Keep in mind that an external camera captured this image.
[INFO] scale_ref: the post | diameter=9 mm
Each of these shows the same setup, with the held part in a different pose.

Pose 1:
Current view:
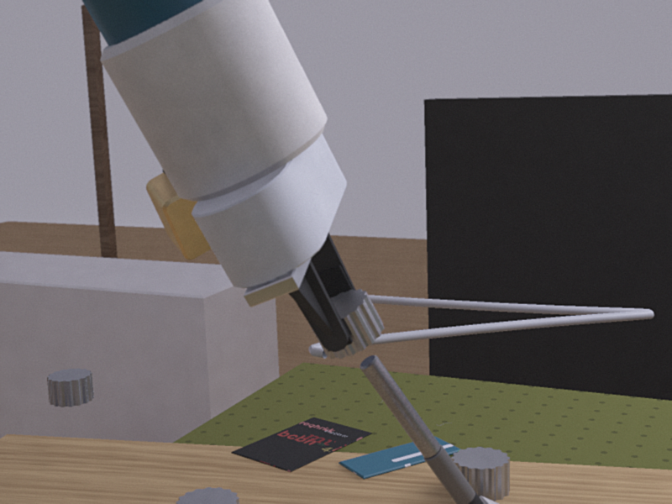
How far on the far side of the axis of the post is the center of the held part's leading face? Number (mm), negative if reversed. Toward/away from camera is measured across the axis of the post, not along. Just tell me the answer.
2.0

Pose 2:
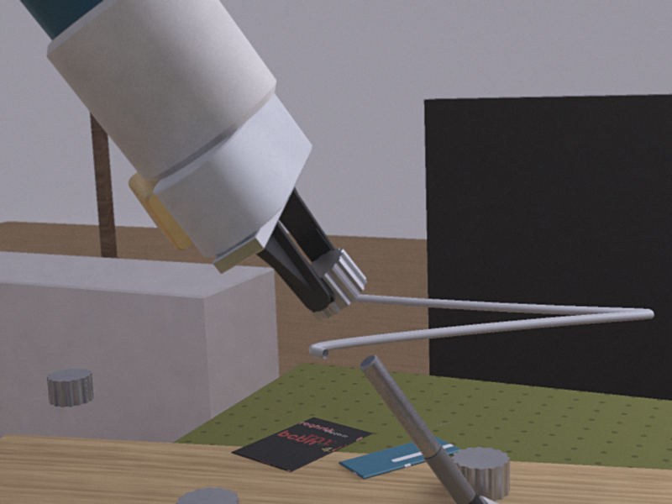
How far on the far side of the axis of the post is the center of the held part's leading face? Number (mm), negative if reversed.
9.4

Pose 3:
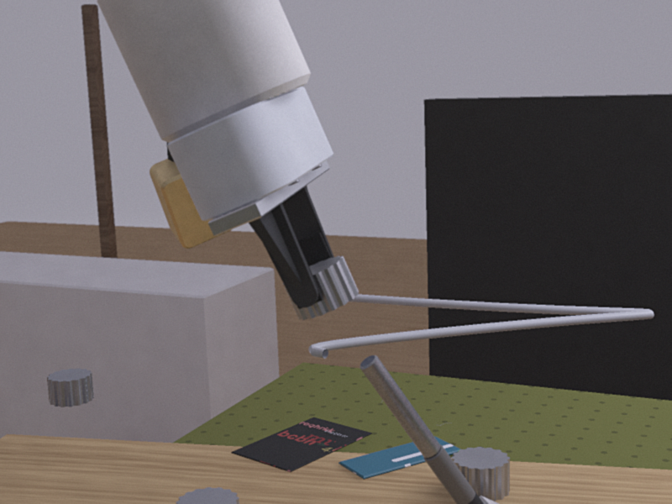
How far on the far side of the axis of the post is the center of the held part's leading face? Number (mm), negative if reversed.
2.8

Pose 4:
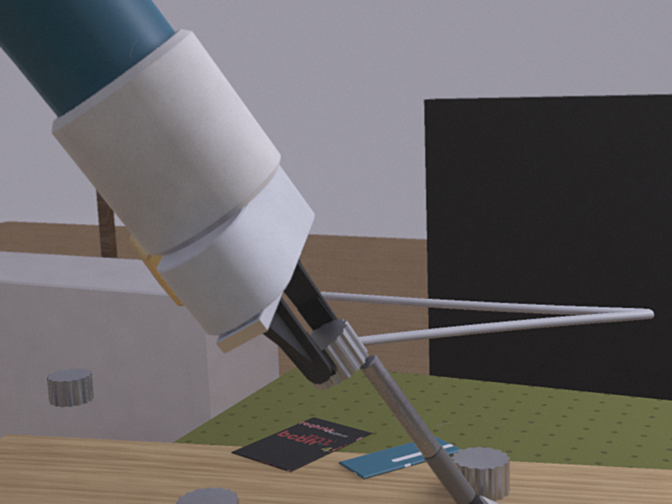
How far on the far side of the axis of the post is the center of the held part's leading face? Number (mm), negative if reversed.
4.5

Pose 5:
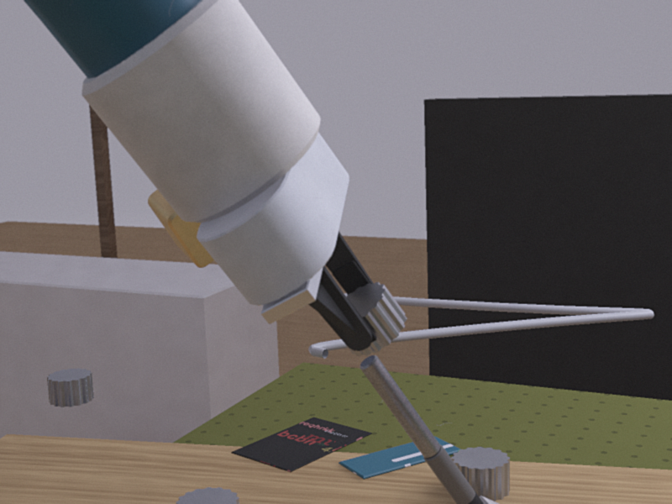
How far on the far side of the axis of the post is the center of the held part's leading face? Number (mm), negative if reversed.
-4.3

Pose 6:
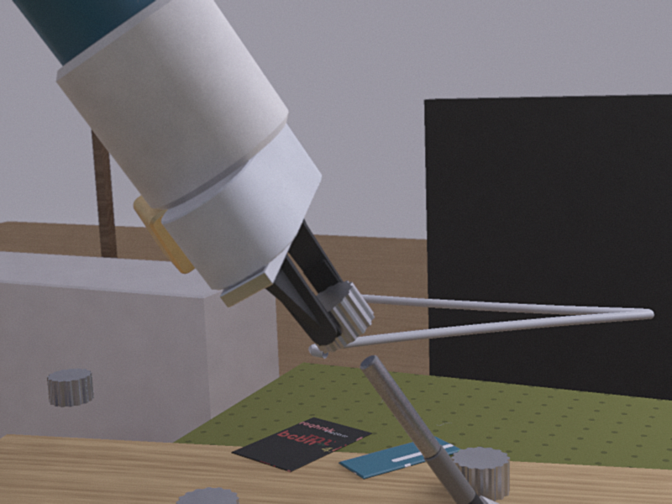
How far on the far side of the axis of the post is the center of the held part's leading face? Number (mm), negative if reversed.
0.0

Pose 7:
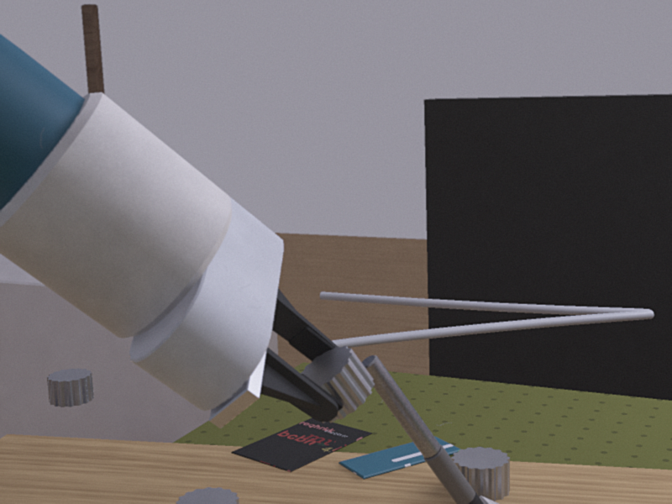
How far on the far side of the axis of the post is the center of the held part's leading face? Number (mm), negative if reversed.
-20.3
